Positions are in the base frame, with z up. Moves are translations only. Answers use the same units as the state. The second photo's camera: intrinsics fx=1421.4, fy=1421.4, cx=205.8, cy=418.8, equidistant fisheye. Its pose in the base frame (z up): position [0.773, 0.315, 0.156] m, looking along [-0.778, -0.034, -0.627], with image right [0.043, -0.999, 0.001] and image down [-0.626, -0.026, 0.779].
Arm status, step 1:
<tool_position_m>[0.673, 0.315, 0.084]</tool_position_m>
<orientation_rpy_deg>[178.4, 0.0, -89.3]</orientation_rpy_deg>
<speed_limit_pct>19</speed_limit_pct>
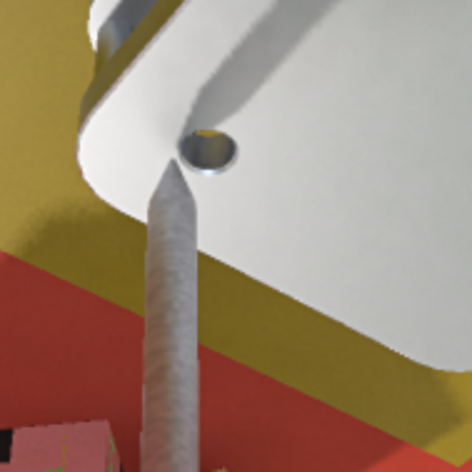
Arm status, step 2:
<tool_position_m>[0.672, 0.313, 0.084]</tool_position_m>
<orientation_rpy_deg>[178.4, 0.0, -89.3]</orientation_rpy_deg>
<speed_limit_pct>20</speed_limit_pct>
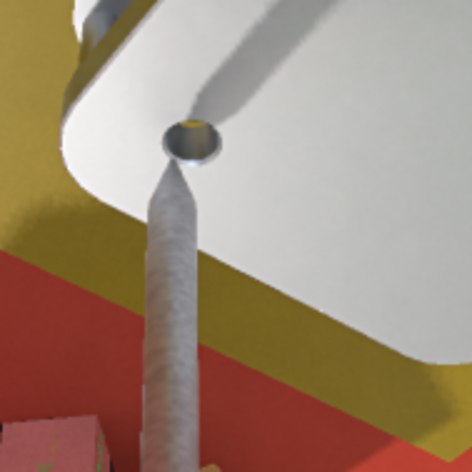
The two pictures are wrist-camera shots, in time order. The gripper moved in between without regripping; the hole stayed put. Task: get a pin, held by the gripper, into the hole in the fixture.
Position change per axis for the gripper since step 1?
[-0.001, -0.002, 0.000]

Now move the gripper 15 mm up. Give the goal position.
[0.672, 0.313, 0.099]

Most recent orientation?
[178.4, 0.0, -89.3]
